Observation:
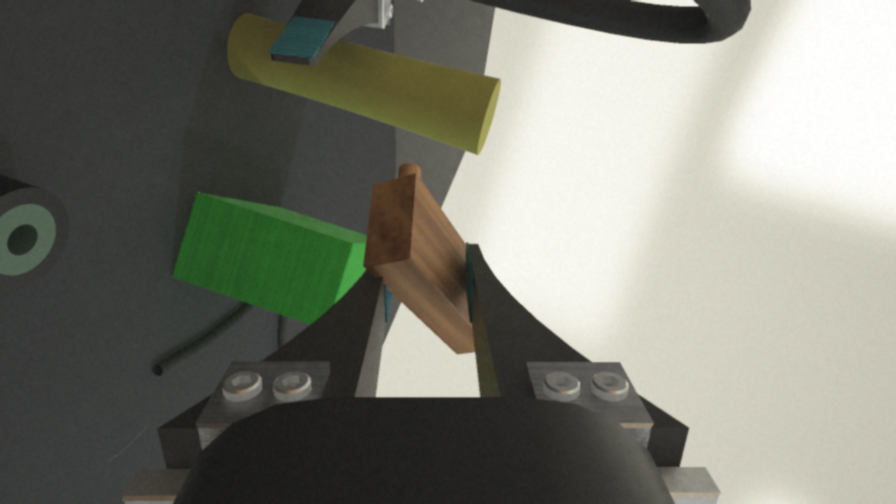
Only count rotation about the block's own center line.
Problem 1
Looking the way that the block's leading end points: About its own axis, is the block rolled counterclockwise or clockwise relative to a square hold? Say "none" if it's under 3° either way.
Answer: counterclockwise
